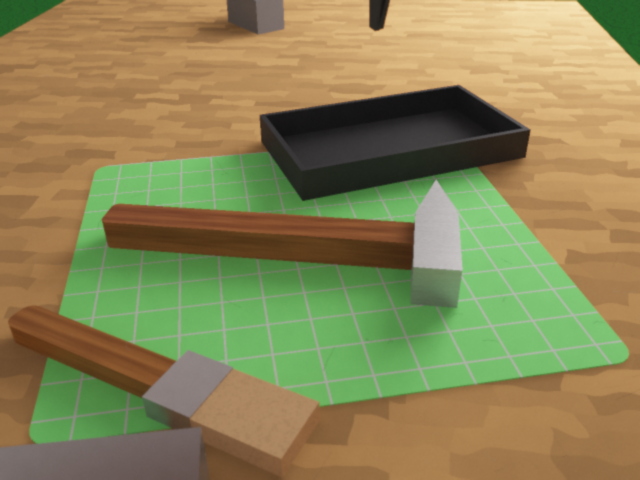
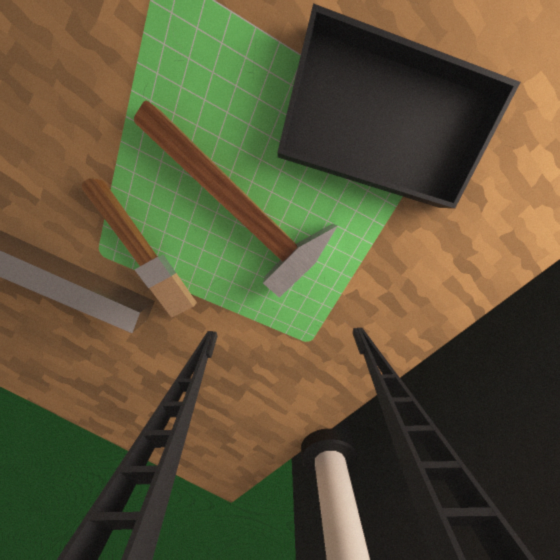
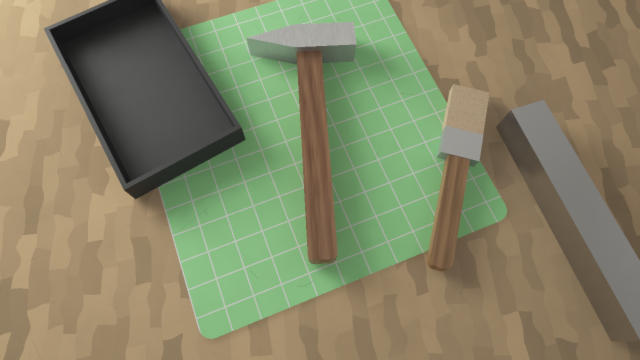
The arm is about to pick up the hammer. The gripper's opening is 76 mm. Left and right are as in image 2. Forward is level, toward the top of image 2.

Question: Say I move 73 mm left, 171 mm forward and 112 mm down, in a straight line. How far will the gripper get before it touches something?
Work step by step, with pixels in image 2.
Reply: Path of the gripper's tip: (284, 331) to (190, 63)
Height above the table: 150 mm to 38 mm
Nothing is in the way.
Answer: All the way

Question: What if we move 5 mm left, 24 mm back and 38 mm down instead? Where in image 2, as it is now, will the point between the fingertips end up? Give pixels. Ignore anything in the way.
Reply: (276, 330)

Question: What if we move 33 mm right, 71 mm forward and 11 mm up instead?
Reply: (366, 196)

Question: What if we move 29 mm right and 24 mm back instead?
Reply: (333, 366)

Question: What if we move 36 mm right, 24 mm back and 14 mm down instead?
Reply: (338, 351)
